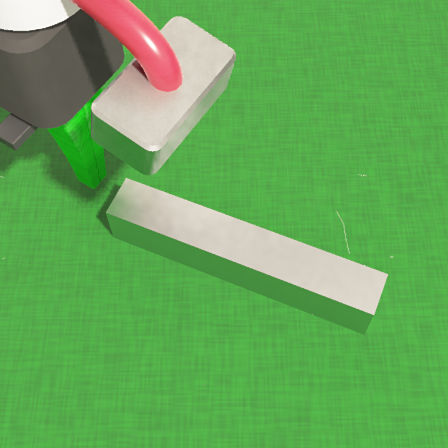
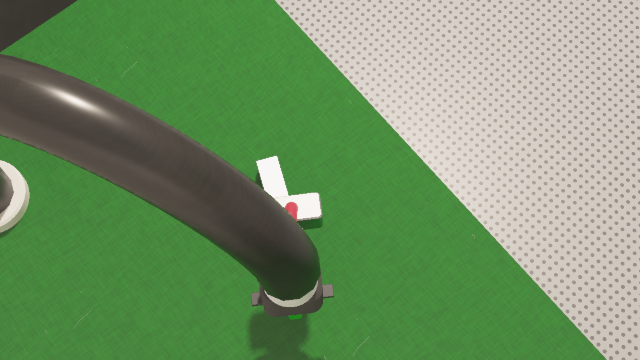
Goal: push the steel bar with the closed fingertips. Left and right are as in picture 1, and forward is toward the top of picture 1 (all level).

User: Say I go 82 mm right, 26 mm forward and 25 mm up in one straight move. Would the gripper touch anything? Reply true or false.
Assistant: false
